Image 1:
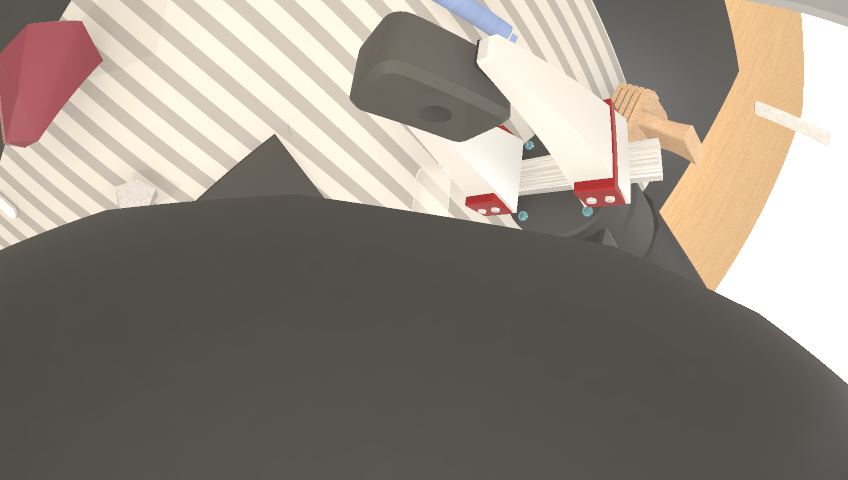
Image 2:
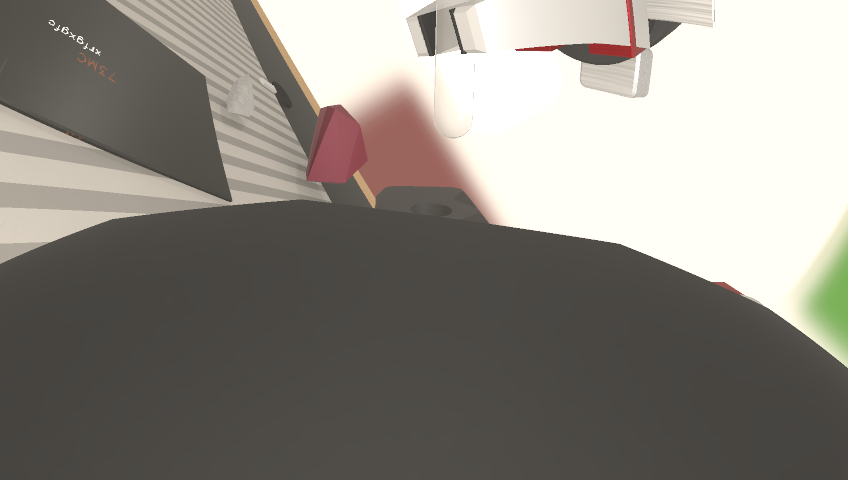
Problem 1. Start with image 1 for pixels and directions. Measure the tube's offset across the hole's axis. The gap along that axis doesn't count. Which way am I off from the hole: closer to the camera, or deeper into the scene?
Closer to the camera.

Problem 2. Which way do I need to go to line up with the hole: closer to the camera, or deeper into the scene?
Deeper into the scene.

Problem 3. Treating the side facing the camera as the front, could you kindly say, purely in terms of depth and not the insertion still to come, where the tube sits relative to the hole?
In front of it

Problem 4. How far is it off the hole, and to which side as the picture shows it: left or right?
1.1 mm to the right
